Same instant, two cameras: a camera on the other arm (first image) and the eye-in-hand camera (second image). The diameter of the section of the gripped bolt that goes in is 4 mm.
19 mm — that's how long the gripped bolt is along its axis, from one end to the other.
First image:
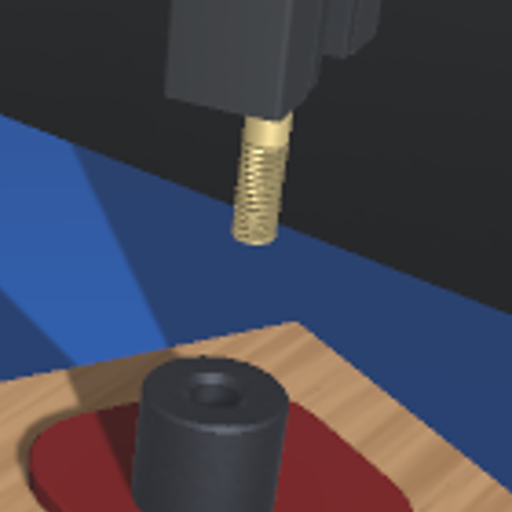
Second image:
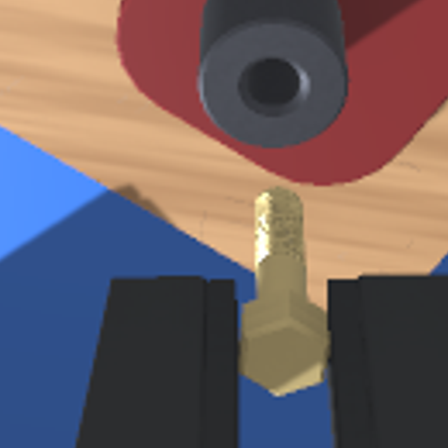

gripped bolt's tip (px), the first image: [253, 235]
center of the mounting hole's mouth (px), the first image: [215, 390]
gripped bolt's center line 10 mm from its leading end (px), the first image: [267, 128]
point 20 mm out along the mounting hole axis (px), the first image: [240, 192]
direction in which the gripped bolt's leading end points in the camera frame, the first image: [-0.06, 0.86, 0.51]
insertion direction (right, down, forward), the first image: [-0.06, 0.86, 0.51]
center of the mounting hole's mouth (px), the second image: [273, 86]
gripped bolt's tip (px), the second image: [278, 205]
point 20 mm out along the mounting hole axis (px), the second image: [278, 215]
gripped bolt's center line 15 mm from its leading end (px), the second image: [282, 323]
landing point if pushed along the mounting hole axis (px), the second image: [274, 102]
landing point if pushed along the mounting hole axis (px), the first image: [232, 394]
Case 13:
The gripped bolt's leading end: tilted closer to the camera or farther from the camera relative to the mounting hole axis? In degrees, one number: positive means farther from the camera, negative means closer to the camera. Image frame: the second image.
0
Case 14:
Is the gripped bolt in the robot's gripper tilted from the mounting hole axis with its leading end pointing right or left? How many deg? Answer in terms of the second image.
0 degrees
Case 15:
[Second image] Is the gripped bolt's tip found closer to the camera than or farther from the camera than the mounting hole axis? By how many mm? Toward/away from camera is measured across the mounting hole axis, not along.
farther, 1.6 mm
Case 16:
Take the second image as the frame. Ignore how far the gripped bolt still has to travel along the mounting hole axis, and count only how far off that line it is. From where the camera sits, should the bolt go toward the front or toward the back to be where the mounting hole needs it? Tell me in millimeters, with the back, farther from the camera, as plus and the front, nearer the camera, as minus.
-1.6 mm
